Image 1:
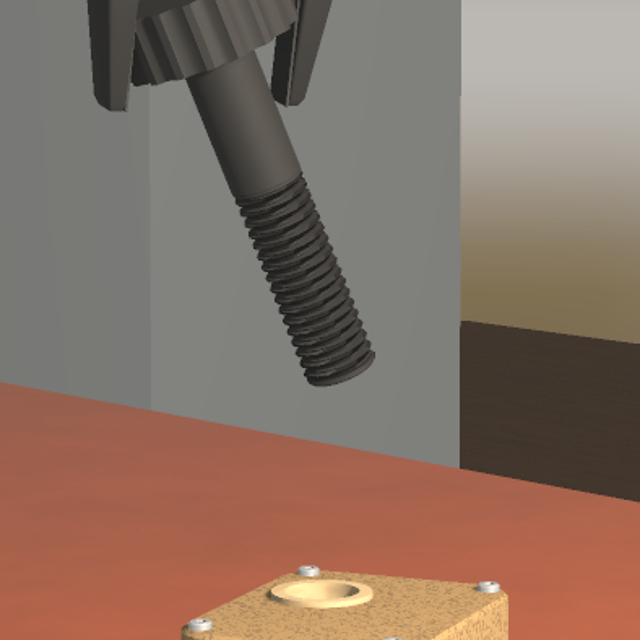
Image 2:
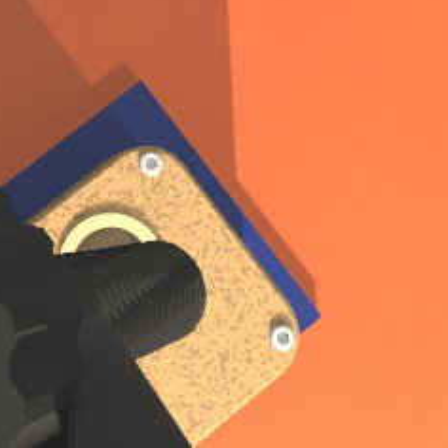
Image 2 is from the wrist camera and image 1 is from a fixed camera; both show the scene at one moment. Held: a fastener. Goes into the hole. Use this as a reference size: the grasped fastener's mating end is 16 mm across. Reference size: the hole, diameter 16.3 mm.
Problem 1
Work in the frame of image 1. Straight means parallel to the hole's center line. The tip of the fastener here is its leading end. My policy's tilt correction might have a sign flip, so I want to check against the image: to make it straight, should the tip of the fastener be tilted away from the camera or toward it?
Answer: The tip should be tilted toward the camera.
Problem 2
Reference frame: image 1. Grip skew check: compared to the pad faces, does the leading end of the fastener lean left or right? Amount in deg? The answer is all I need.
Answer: Right, 24°
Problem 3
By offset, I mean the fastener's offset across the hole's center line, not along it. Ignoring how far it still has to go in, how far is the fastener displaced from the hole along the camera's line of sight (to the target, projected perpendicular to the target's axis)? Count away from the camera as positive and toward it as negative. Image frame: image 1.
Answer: +2.8 mm
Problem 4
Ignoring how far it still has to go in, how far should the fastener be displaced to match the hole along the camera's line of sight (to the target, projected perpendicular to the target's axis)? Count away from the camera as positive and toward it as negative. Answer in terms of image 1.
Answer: -2.8 mm
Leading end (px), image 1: (342, 370)
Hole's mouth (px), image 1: (321, 590)
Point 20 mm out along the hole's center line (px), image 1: (321, 498)
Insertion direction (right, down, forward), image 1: [0.00, 1.00, 0.09]
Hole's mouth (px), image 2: (111, 268)
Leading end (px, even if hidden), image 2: (159, 291)
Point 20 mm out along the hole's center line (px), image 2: (117, 277)
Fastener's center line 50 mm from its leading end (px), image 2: (23, 330)
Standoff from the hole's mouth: 47.0 mm
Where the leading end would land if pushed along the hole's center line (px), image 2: (137, 267)
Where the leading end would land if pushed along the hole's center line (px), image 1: (342, 587)
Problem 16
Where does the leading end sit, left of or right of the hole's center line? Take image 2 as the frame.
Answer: Right
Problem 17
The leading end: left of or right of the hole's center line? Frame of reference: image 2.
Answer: Right
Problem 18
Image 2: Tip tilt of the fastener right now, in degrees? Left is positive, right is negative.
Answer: -24°
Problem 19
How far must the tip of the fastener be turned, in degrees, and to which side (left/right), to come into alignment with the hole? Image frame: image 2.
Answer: 24 degrees, left
